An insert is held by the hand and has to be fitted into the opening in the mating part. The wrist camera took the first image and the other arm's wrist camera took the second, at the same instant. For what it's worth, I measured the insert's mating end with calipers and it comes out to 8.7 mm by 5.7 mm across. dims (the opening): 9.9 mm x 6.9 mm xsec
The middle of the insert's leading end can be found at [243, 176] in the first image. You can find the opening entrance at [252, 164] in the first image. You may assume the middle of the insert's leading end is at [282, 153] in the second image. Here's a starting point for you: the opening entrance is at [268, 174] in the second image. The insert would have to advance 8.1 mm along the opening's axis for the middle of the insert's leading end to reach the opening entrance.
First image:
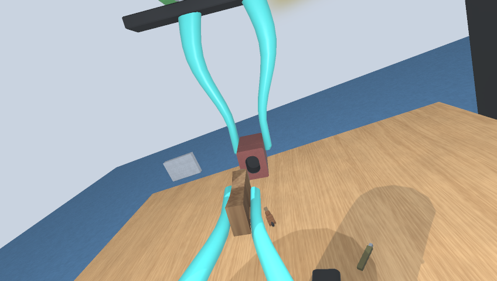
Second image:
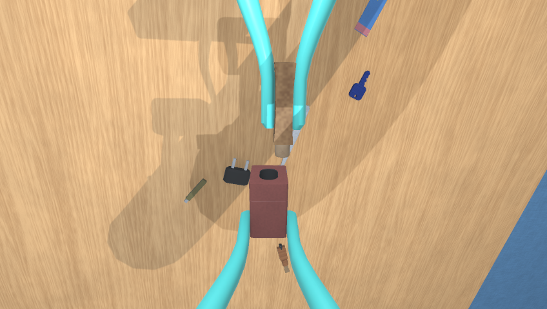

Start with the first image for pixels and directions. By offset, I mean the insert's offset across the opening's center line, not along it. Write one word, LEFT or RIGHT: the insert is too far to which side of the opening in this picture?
LEFT
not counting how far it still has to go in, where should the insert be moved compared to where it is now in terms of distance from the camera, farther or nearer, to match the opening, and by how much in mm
nearer, 2.6 mm
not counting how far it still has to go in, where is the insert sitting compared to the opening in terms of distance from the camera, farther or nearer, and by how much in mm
farther, 2.6 mm
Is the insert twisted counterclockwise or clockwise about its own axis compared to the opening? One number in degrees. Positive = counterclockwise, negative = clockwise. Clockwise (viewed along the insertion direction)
0
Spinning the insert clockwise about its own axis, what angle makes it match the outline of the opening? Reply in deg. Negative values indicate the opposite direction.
0
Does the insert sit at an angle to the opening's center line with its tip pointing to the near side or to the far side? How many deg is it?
0°
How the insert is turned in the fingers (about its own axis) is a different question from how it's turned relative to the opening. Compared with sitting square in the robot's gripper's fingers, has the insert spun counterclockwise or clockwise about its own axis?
Counterclockwise
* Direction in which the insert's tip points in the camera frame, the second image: [-0.01, 0.93, 0.36]
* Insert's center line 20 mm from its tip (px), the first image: [240, 199]
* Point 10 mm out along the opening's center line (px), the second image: [268, 150]
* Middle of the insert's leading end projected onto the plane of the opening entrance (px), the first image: [244, 168]
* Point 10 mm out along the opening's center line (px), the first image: [252, 174]
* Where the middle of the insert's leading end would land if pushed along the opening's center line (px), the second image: [281, 172]
